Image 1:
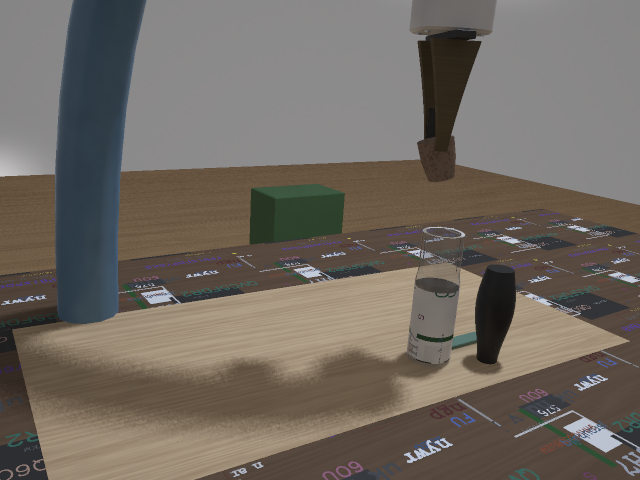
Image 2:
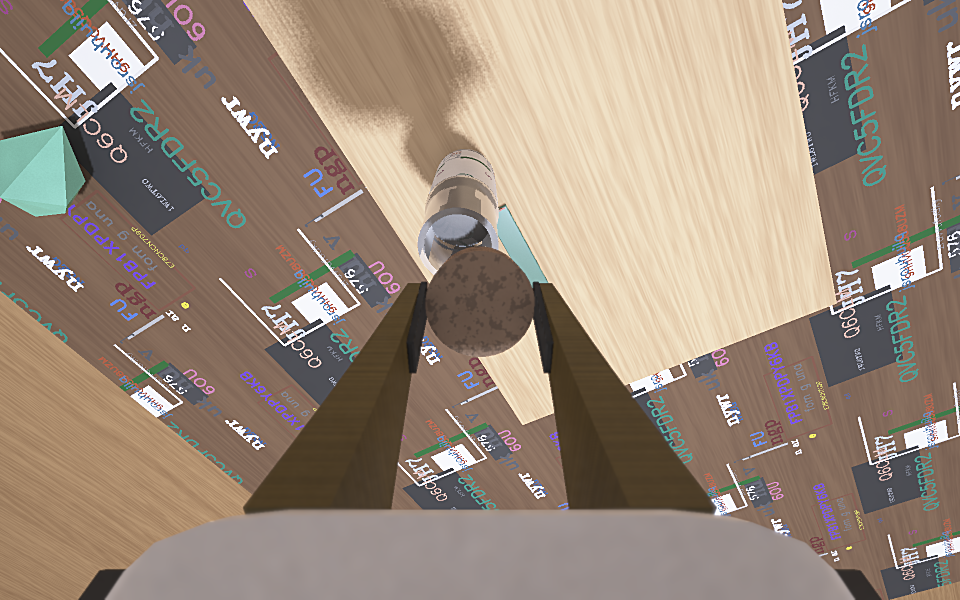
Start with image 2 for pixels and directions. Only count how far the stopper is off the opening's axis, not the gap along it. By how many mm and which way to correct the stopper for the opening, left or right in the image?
9.7 mm left
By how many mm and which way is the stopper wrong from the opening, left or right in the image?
9.7 mm right
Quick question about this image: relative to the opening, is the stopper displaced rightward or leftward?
It's displaced rightward.
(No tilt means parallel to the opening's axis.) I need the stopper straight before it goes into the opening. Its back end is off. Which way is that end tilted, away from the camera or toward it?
Toward the camera.
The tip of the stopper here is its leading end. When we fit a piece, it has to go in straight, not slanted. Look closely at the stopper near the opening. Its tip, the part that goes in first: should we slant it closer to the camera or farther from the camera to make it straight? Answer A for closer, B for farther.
A
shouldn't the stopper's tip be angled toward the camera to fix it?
yes
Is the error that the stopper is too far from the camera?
No
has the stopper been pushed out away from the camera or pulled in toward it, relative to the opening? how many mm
pulled in toward the camera, 6.3 mm
